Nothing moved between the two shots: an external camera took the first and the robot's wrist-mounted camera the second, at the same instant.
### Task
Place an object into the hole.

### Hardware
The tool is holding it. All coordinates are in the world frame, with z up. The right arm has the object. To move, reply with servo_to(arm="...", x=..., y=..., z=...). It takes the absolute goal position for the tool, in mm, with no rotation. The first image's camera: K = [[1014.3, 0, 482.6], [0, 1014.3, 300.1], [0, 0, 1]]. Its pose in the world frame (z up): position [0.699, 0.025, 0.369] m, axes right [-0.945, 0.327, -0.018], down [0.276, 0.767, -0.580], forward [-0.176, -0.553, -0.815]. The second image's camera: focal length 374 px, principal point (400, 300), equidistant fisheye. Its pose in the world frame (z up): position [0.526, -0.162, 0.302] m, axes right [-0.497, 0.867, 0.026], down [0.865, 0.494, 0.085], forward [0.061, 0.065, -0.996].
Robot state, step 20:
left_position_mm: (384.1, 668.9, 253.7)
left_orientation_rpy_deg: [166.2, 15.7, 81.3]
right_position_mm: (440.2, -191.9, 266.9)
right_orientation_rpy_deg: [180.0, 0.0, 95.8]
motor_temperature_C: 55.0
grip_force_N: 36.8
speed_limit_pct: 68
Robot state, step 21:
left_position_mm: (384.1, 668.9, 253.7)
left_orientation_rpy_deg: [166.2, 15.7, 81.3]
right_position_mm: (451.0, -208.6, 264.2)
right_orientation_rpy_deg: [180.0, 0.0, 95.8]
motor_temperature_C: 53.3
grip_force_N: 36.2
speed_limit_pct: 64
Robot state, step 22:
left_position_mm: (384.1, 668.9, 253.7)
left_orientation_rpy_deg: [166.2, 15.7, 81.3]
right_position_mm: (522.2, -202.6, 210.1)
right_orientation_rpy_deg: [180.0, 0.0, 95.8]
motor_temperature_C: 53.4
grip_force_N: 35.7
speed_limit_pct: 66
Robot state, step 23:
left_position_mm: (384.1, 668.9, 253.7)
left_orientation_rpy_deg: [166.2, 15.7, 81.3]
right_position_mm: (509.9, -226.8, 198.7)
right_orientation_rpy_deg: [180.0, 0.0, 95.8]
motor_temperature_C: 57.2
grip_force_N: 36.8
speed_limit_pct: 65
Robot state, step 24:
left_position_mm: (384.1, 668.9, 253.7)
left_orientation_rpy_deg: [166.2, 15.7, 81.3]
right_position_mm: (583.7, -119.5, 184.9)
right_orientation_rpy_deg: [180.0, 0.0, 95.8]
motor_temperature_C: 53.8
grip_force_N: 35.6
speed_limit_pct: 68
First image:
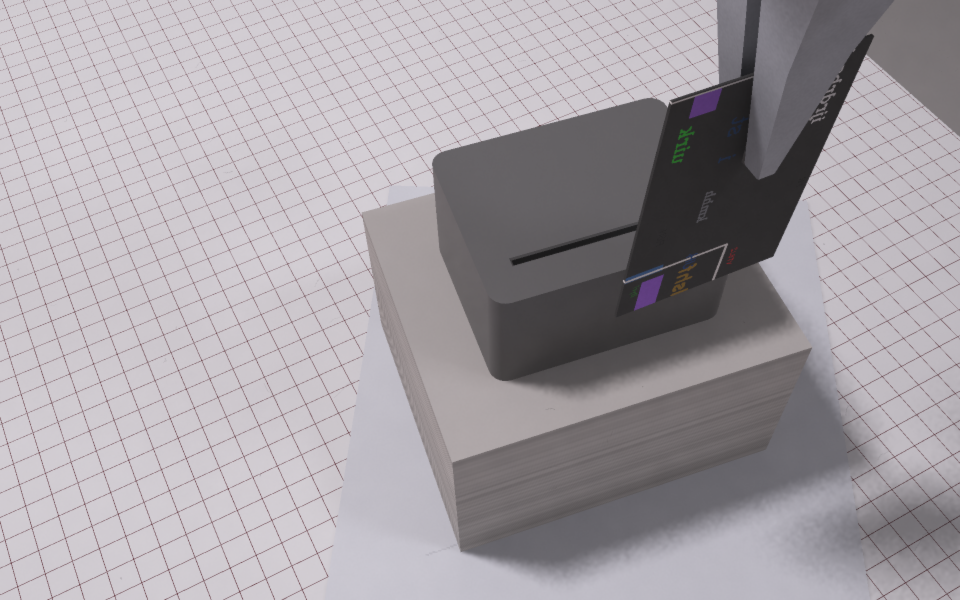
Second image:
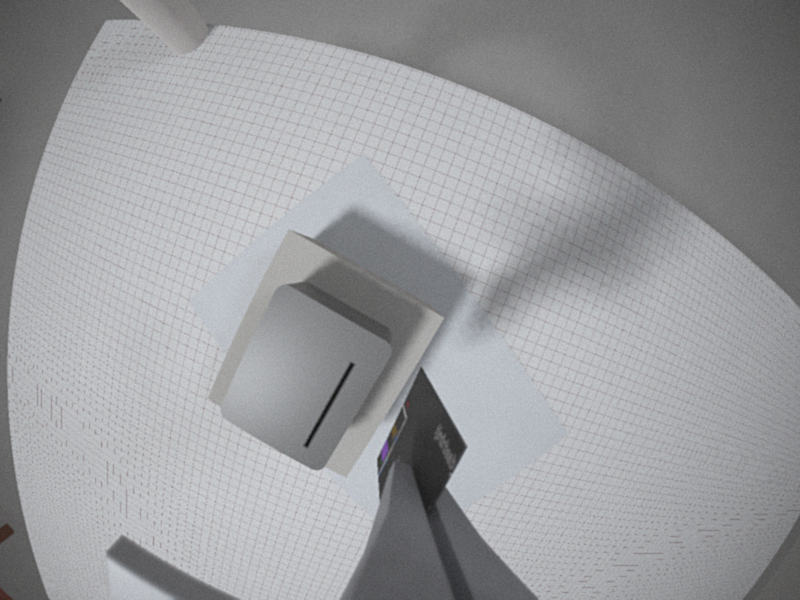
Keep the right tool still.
servo_to(arm="right", x=583.7, y=-119.5, z=184.9)
